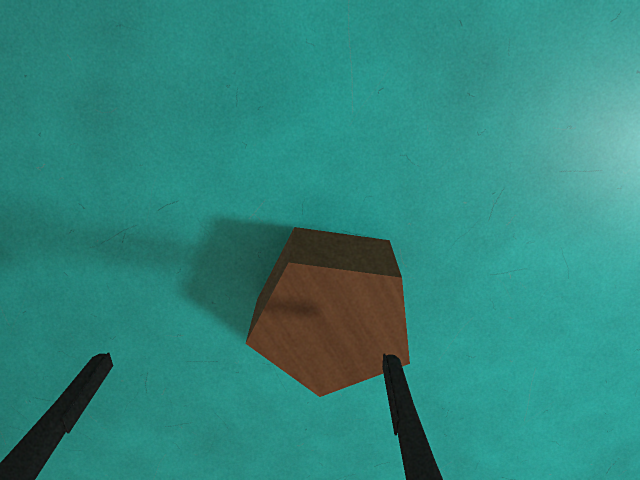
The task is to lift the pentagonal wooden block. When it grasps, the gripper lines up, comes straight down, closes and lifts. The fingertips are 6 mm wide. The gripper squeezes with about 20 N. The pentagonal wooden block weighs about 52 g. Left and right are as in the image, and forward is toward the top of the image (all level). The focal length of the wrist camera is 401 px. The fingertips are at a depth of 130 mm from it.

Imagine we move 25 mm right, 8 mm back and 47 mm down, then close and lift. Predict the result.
It's held firmly, and lifts cleanly.
